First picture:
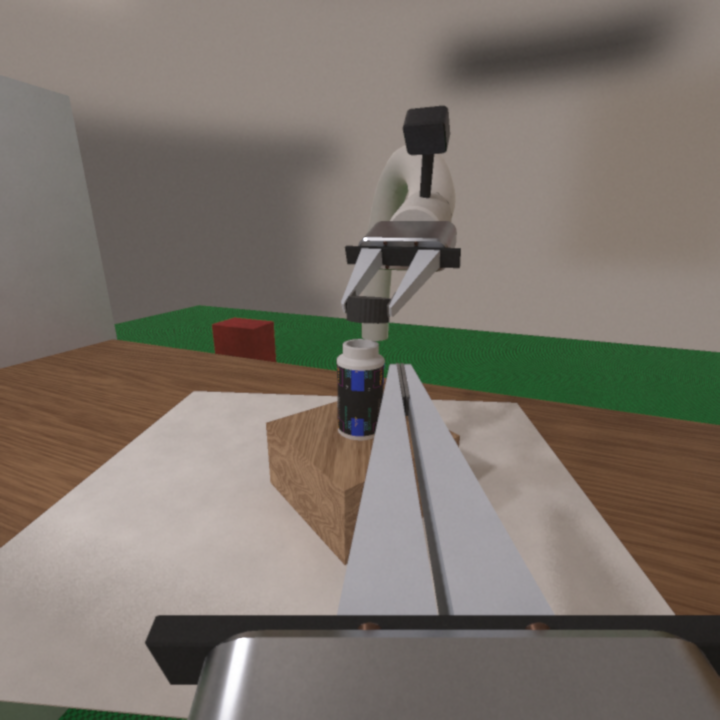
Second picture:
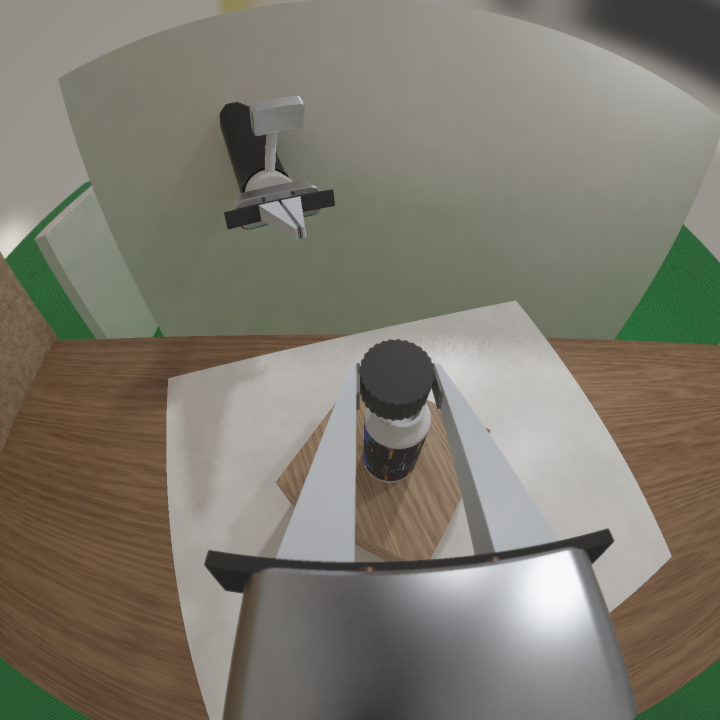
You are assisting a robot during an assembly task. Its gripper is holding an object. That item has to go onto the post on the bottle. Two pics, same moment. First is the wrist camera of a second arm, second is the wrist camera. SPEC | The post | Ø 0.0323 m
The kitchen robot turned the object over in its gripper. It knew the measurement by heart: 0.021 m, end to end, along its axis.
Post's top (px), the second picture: (400, 404)
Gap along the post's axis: 21 mm
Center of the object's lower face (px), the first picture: (367, 320)
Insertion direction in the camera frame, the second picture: [0.00, 0.62, 0.78]
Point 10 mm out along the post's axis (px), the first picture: (360, 332)
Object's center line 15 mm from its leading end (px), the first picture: (368, 303)
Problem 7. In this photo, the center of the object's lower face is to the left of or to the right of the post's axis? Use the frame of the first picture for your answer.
Right
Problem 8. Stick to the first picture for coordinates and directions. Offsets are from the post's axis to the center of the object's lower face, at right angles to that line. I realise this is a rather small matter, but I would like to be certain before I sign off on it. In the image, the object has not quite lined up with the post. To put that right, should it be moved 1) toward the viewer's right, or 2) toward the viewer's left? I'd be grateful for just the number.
2
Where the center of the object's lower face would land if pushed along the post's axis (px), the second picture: (391, 408)
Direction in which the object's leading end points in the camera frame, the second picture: [0.01, 0.53, 0.85]
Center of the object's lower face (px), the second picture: (394, 388)
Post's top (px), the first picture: (360, 343)
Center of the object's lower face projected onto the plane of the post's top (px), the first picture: (367, 343)
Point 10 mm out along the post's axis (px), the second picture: (401, 395)
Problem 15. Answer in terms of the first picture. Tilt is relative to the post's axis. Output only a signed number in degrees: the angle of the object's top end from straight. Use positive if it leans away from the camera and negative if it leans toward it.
5.9
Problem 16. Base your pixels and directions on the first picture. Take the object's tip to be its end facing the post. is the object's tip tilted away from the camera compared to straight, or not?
no
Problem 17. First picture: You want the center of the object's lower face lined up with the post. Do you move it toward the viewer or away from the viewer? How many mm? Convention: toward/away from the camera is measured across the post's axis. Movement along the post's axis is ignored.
0 mm
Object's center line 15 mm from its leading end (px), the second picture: (396, 375)
